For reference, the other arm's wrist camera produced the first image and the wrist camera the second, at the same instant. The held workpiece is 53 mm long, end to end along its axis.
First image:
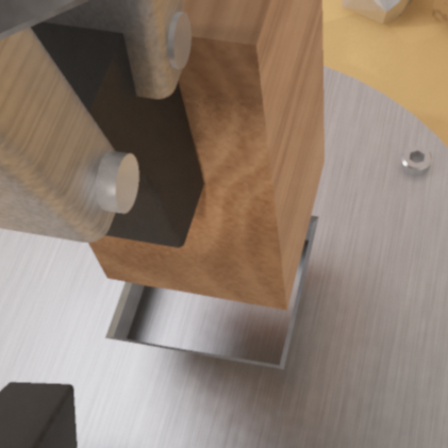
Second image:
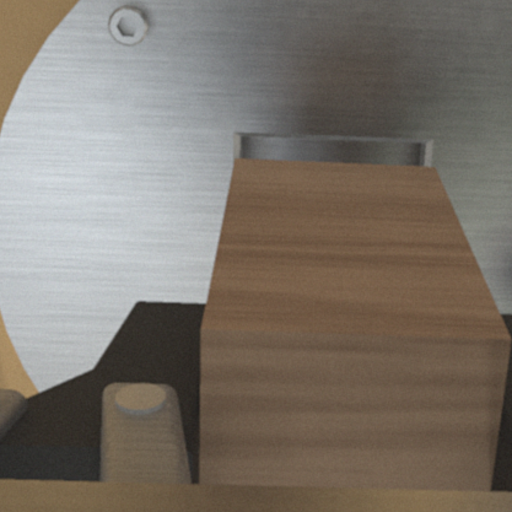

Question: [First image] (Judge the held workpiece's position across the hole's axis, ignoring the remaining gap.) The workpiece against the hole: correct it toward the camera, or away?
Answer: away
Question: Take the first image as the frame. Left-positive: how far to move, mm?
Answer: 3.0 mm
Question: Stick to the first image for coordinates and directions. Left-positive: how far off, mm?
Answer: -3.0 mm
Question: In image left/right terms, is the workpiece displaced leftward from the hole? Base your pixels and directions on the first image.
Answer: No
